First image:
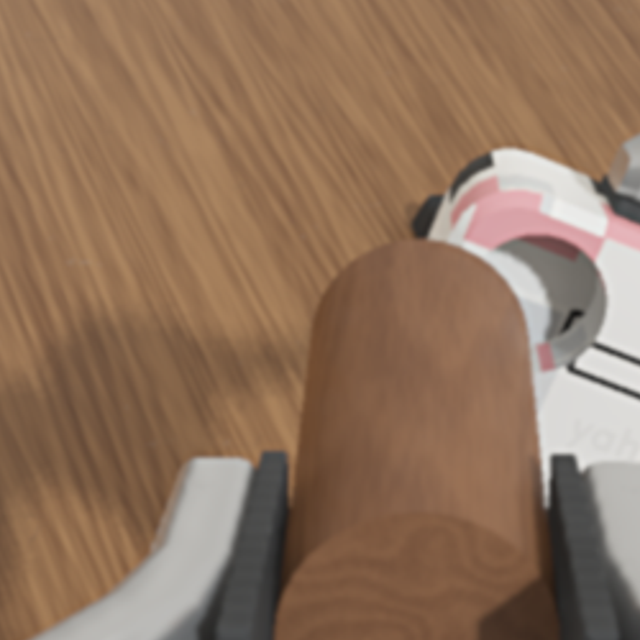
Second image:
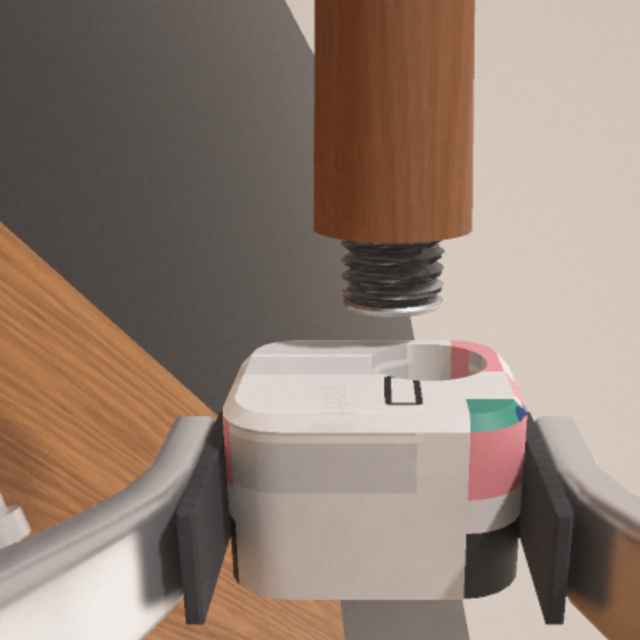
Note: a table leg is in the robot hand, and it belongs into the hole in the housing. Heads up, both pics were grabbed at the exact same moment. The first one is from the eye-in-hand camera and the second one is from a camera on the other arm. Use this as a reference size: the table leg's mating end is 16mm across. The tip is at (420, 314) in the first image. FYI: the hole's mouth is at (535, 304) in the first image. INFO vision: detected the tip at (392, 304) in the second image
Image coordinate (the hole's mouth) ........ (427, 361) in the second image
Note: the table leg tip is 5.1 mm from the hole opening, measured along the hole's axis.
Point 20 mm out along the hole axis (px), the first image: (547, 357)
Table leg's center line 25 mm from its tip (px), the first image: (419, 386)
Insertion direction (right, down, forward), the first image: [0.00, -0.39, 0.92]
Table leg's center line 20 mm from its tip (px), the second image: (393, 171)
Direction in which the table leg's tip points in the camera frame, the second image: [0.00, 0.93, 0.36]
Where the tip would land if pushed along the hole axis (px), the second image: (392, 336)
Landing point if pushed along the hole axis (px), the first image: (420, 302)
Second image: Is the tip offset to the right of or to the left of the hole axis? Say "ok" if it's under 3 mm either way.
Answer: Left
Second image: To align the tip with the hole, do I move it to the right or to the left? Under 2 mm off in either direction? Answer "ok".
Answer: Right
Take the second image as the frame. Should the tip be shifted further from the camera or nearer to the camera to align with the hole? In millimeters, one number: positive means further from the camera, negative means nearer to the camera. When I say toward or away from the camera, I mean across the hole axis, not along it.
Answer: -12.6
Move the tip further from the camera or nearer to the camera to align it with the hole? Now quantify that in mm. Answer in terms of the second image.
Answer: Nearer, 12.6 mm
